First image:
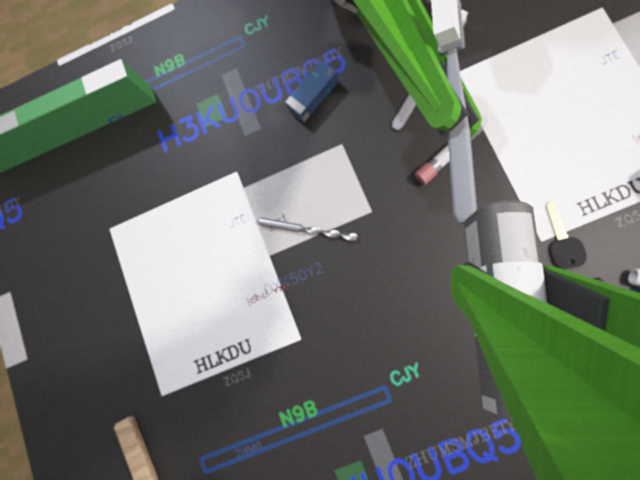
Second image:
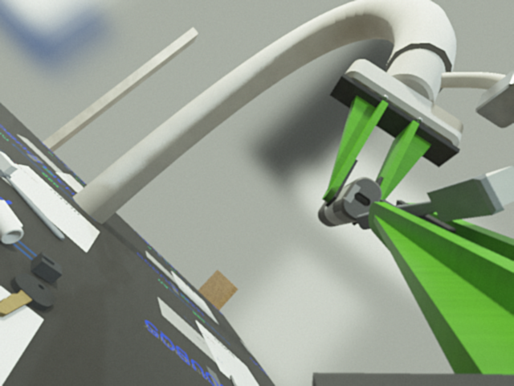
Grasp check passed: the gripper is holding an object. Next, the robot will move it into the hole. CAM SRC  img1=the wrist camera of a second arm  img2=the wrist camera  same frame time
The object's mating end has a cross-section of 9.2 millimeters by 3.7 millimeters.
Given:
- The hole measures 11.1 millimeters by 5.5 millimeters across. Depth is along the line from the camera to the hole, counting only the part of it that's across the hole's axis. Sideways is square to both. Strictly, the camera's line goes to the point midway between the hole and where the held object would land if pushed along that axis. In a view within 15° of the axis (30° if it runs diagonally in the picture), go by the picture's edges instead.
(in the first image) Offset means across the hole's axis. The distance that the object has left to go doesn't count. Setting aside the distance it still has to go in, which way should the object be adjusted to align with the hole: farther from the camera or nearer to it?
Nearer
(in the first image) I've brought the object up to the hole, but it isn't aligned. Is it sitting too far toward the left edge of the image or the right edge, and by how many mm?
The left edge, 11.0 mm
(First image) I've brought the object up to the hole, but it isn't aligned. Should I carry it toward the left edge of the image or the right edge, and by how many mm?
The right edge, 11.0 mm
